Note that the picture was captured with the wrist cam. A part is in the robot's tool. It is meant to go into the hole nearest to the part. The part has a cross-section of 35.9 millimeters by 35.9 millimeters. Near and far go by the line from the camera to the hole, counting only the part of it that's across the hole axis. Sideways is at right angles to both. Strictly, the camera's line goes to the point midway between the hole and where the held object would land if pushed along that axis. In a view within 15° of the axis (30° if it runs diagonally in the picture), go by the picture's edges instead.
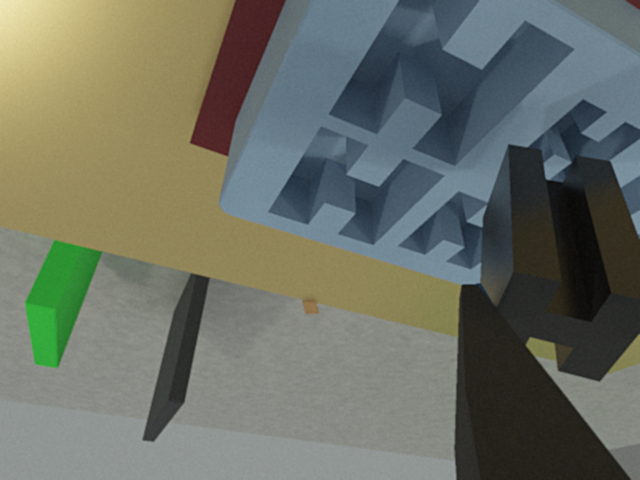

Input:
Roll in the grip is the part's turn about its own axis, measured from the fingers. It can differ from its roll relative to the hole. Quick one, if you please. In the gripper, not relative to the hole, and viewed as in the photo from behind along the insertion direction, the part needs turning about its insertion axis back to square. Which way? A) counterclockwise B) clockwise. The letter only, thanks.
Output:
A

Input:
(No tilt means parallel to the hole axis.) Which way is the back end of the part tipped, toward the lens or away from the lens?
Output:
Toward the lens

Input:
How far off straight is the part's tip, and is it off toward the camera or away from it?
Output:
19°, away from the camera

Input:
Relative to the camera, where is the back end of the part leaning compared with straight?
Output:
Toward the camera

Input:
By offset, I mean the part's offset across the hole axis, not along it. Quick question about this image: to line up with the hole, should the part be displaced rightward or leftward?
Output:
It should be displaced rightward.

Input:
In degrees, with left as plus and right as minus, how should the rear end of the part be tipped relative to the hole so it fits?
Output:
-5°

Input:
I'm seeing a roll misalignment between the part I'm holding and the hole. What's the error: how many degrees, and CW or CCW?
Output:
26° CCW

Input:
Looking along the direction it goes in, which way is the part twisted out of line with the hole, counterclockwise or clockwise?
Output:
It's twisted 26° counterclockwise out of line.
